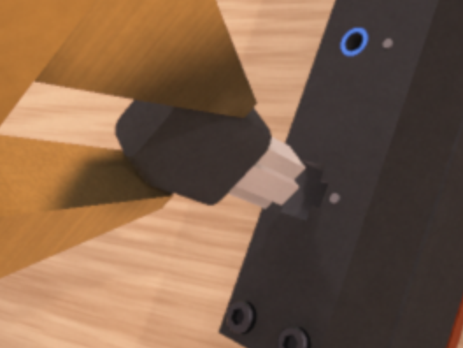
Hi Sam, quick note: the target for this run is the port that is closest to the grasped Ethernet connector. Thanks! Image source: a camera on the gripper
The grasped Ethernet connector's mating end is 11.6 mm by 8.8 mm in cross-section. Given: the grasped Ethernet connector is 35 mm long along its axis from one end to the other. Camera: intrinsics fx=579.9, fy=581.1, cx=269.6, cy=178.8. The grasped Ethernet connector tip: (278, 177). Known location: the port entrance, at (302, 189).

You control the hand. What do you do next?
Twist the grasped Ethernet connector 32 degrees counterclockwise, as seen from its back end. Then push it straight in.
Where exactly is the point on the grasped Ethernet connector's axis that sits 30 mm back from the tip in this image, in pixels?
(169, 126)
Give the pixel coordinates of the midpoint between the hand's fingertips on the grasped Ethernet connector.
(191, 135)
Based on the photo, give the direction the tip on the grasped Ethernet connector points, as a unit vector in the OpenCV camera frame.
[0.59, 0.27, 0.76]
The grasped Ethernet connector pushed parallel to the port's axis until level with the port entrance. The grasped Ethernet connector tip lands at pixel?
(303, 189)
